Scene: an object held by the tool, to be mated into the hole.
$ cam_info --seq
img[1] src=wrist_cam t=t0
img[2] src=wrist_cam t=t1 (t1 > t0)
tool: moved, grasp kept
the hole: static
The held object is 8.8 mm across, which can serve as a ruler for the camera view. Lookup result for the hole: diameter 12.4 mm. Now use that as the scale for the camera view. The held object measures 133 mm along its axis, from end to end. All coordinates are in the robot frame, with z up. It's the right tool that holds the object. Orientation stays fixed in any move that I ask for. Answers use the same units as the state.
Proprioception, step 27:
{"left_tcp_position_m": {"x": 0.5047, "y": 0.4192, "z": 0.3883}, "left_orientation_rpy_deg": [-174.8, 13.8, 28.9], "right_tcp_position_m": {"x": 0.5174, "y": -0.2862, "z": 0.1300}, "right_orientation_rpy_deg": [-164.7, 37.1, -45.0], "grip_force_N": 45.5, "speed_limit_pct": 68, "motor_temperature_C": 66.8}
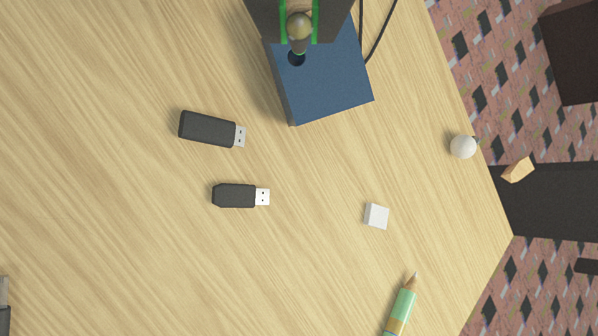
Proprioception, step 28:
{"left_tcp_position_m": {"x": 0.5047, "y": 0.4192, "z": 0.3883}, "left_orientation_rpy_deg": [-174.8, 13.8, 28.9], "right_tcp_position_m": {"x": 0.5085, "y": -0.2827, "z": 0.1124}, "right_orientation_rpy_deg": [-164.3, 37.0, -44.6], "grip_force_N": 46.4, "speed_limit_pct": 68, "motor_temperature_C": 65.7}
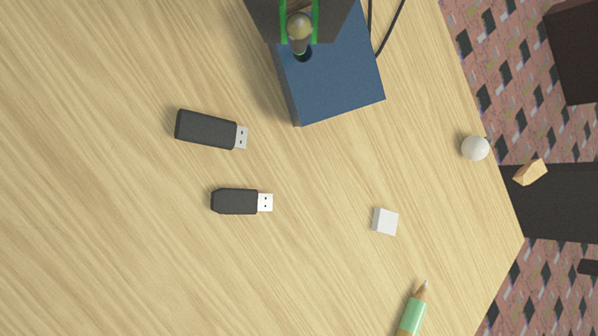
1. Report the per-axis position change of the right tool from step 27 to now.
{"x": -0.0089, "y": 0.0035, "z": -0.0176}

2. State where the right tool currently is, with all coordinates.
{"x": 0.5085, "y": -0.2827, "z": 0.1124}
